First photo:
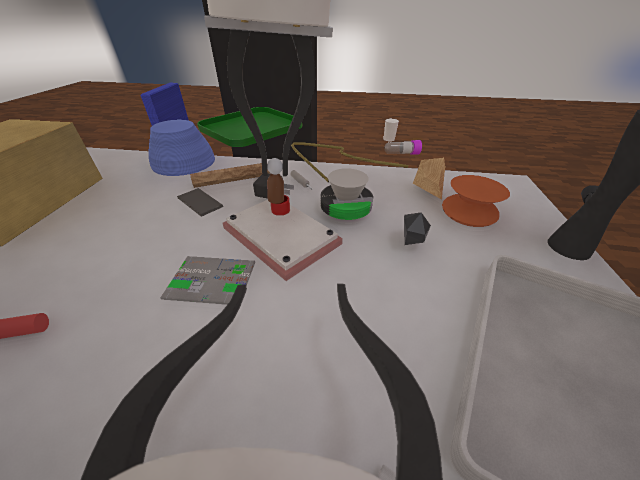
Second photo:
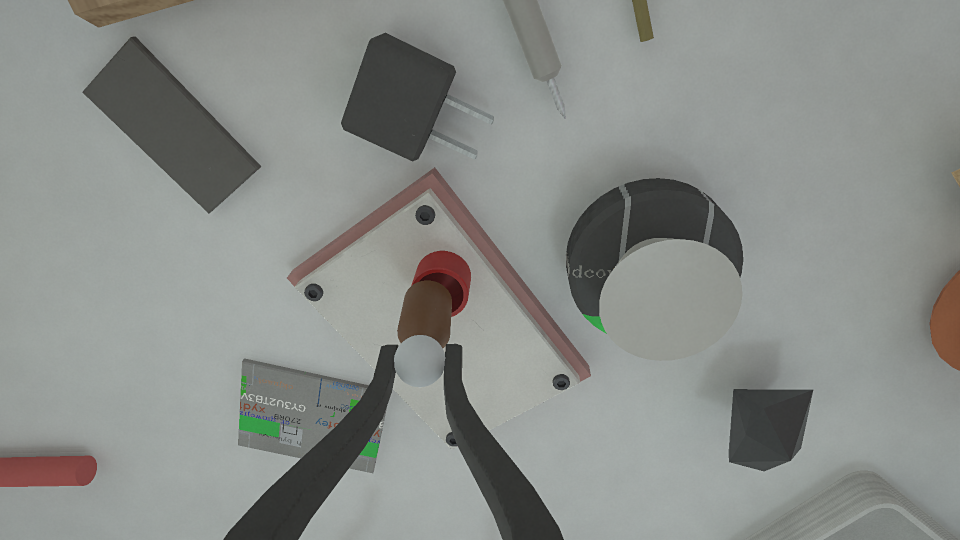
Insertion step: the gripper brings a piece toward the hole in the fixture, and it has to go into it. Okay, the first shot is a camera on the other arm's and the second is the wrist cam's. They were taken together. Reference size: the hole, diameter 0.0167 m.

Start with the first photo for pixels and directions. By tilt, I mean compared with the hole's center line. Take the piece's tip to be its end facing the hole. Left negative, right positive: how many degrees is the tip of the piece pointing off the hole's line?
-4°
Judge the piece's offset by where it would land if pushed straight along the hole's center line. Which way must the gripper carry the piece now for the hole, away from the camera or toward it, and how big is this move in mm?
Away from the camera, 2.3 mm.
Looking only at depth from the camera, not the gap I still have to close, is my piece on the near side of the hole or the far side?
It's on the near side.
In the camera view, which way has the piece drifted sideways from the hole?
To the left
